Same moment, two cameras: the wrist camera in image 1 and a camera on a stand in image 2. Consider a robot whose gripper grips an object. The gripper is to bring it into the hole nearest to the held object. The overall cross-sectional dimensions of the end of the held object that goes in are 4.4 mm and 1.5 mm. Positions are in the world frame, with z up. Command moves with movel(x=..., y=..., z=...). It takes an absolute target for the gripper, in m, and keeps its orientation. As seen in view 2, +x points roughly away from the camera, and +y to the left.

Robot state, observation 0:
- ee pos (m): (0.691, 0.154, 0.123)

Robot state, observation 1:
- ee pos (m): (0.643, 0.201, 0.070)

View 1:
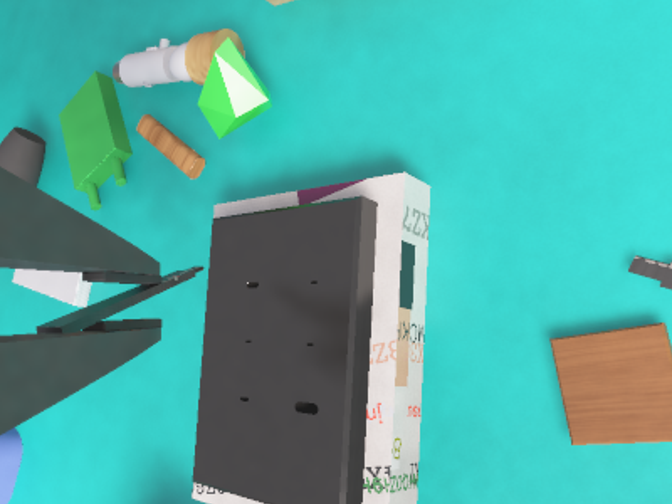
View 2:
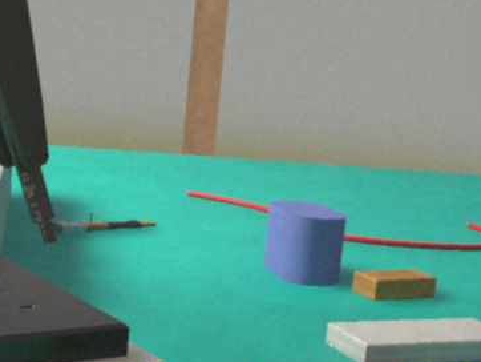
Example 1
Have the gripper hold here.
movel(x=0.643, y=0.201, z=0.070)
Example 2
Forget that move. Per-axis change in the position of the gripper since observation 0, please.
(-0.048, 0.047, -0.053)
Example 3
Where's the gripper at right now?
(0.643, 0.201, 0.070)
